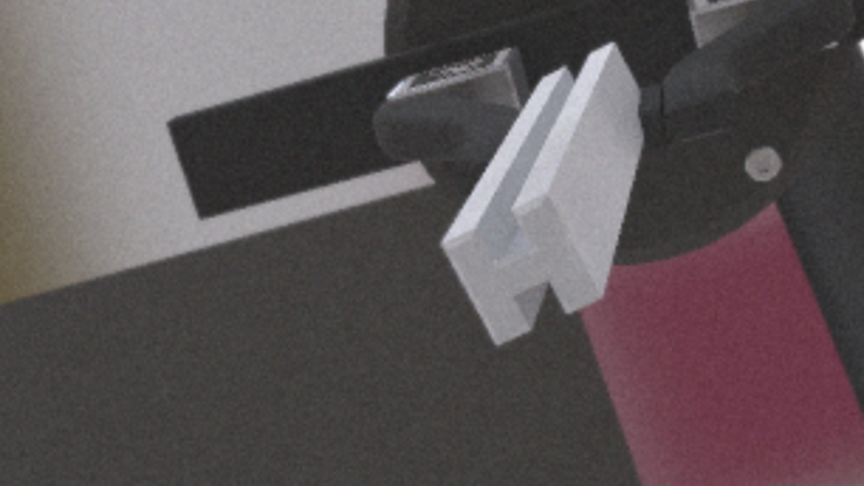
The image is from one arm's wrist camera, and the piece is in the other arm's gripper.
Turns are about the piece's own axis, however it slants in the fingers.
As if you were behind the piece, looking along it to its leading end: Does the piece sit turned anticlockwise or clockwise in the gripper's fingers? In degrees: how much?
12° clockwise
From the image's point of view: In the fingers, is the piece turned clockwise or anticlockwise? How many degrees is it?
12° anticlockwise
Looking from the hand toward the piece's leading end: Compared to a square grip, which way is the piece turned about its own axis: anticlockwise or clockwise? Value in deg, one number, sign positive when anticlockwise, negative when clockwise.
-12
